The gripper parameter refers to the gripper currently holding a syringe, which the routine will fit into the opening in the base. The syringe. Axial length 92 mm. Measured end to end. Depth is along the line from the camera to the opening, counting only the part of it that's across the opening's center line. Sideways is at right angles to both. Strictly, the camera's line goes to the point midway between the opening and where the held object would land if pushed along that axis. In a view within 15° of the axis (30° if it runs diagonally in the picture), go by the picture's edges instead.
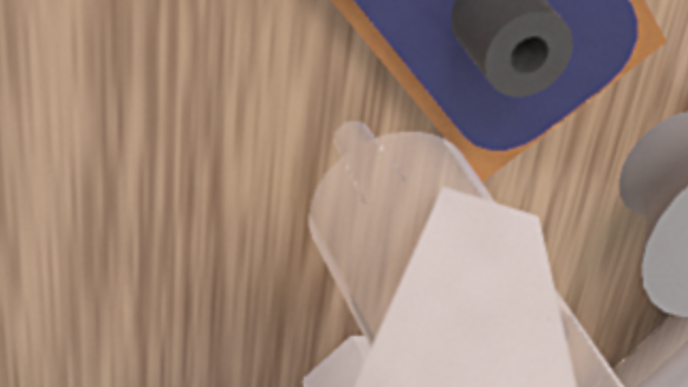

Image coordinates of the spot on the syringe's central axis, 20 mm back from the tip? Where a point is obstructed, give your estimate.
(407, 228)

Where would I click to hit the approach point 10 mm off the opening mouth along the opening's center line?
(559, 91)

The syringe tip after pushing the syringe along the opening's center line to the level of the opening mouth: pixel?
(319, 83)

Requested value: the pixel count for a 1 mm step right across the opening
6.8

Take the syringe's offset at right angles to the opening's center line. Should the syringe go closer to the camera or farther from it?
Farther

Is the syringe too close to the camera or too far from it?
Too close

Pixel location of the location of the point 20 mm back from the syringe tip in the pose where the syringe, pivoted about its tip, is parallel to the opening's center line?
(407, 228)

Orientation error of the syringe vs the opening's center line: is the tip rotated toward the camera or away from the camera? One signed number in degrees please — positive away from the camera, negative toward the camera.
0

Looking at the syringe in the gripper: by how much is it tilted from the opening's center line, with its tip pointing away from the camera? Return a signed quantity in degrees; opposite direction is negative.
0

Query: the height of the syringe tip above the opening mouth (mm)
12.8 mm

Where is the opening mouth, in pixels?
(529, 55)

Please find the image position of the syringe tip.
(351, 136)

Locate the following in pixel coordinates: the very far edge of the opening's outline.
(538, 69)

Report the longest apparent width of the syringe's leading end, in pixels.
36 px

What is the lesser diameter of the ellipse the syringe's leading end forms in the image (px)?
29 px
